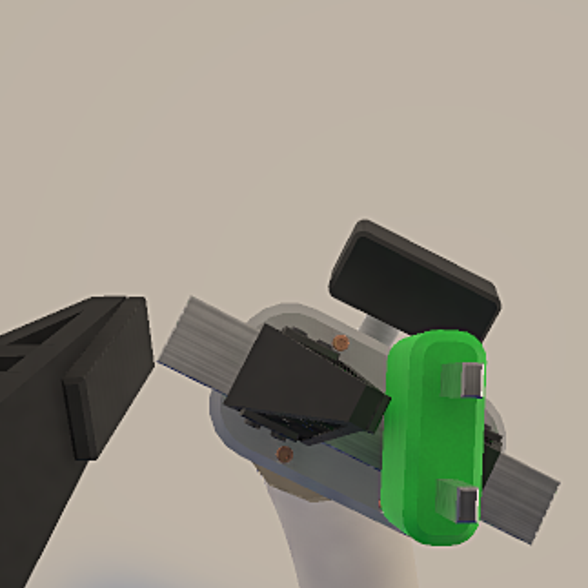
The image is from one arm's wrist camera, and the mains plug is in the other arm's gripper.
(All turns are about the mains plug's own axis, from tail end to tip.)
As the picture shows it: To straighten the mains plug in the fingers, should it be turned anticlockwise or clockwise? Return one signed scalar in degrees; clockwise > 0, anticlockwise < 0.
24
